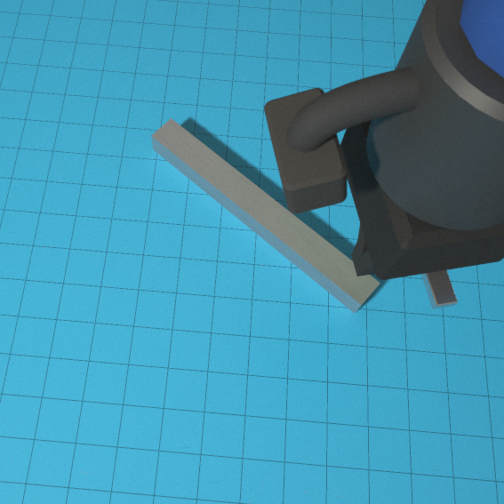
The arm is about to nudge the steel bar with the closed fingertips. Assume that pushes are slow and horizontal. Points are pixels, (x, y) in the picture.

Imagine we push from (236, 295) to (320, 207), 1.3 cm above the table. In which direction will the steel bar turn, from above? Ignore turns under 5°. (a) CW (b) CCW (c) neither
b
